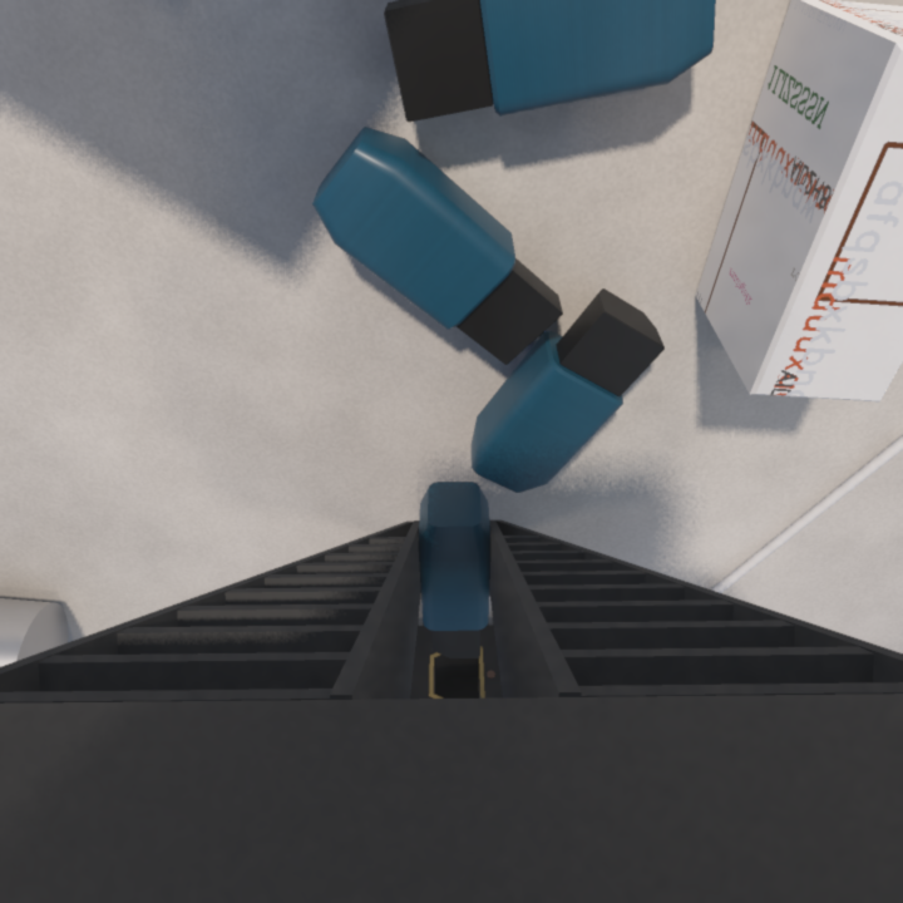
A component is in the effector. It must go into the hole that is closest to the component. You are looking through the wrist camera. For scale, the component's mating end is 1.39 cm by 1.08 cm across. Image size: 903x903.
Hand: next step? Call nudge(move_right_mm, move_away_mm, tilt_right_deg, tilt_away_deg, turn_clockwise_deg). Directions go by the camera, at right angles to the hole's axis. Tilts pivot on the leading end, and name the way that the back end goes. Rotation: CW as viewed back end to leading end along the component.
nudge(0.1, 0.0, 0, 0, 0)
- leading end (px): (455, 633)
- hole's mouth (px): (456, 675)
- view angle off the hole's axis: 33°
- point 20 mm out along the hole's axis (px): (456, 626)
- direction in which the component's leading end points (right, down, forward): [0.01, 0.76, 0.64]
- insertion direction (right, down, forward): [0.01, 0.76, 0.64]

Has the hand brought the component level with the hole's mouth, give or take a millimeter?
no
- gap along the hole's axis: 17 mm
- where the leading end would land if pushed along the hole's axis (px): (456, 675)
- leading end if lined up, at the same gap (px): (456, 633)
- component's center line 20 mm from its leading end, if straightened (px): (455, 577)
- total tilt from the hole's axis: 0°
